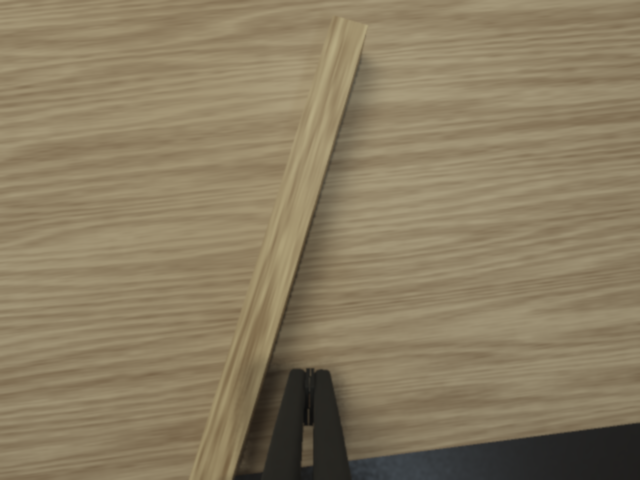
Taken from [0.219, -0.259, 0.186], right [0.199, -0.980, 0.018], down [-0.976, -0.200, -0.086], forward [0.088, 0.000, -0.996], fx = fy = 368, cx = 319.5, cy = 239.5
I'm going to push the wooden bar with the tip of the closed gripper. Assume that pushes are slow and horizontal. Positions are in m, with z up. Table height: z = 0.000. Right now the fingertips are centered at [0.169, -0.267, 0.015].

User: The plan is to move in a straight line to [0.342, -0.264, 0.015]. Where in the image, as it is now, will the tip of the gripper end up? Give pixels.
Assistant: [372, 28]

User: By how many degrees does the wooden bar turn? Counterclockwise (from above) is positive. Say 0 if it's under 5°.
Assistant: 0
